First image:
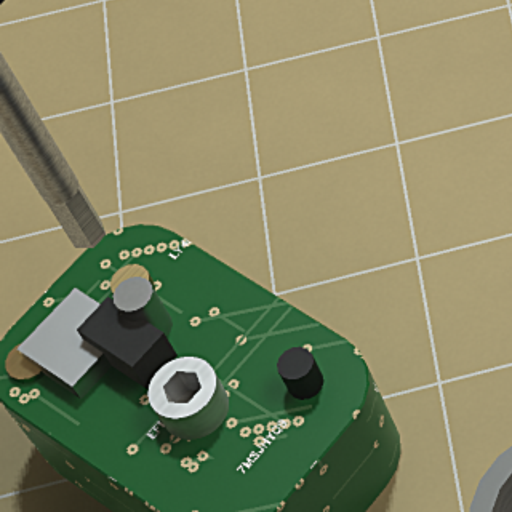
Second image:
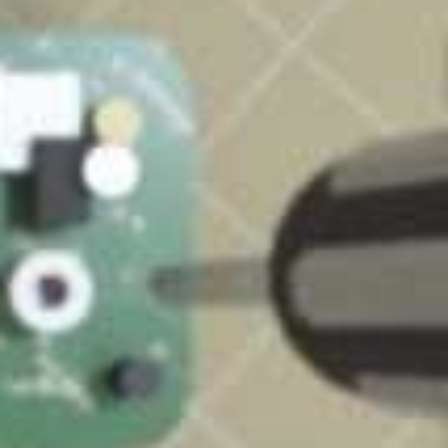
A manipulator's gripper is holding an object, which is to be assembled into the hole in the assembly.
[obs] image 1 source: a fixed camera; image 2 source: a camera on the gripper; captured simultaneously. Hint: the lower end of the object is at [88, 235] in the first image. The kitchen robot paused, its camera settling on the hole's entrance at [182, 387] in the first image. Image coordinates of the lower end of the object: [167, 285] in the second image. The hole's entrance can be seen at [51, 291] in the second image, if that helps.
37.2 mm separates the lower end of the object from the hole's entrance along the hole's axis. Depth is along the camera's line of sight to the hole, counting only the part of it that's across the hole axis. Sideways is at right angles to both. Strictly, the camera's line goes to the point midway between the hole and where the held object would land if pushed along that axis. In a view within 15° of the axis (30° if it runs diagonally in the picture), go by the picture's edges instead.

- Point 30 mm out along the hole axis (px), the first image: [107, 268]
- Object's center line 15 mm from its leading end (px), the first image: [44, 163]
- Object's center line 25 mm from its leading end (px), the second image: [269, 280]
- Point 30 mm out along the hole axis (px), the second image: [140, 286]
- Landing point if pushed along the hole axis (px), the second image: [52, 291]
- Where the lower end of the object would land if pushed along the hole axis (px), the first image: [183, 386]
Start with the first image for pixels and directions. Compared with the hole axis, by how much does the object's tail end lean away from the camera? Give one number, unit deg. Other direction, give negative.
0
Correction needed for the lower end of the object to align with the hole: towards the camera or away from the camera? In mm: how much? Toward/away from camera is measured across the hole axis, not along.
0 mm
